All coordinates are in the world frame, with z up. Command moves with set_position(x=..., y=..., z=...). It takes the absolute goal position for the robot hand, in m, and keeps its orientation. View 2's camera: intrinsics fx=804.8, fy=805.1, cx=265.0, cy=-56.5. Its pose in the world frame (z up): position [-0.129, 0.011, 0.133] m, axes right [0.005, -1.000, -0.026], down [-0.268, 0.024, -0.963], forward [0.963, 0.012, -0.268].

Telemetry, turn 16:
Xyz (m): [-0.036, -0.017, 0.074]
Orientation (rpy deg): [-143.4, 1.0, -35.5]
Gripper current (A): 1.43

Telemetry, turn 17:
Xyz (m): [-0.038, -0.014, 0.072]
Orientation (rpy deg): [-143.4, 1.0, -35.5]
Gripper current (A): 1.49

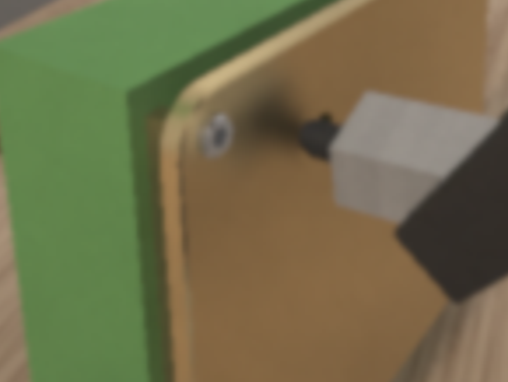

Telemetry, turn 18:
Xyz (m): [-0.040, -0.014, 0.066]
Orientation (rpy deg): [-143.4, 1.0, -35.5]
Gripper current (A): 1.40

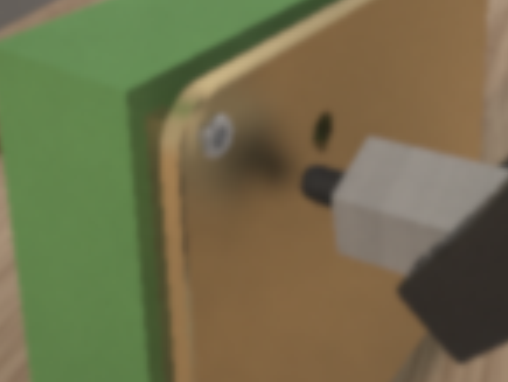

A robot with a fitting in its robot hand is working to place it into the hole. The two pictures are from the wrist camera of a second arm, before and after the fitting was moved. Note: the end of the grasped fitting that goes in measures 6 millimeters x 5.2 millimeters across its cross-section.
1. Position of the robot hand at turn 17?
[-0.038, -0.014, 0.072]
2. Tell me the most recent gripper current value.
1.40 A
